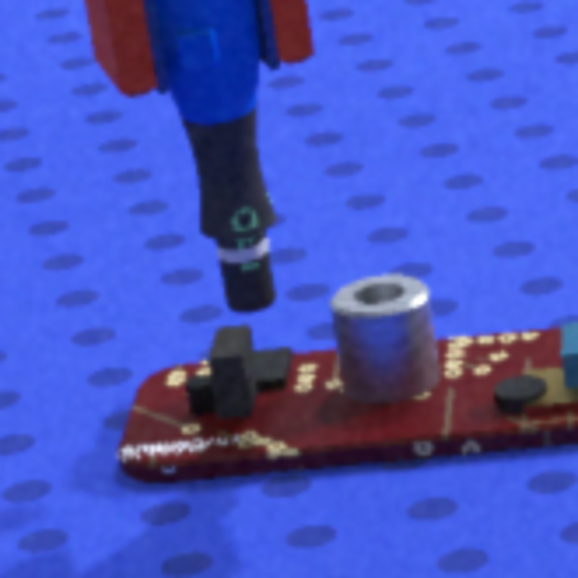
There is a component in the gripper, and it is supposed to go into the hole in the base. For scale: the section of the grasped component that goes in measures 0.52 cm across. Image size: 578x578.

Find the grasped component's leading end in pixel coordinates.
[251, 301]
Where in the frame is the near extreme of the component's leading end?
[253, 313]
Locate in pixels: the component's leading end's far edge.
[250, 290]
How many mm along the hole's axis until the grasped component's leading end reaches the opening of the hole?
2.2 mm
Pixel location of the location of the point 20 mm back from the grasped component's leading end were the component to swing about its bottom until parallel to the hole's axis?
[223, 120]
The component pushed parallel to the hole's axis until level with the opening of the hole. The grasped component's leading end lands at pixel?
[254, 321]
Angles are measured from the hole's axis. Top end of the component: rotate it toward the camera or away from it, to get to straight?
Away
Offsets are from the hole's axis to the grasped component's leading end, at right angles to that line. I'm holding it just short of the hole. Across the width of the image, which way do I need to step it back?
To the right.
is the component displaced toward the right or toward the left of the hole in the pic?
toward the left
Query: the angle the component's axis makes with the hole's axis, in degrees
5
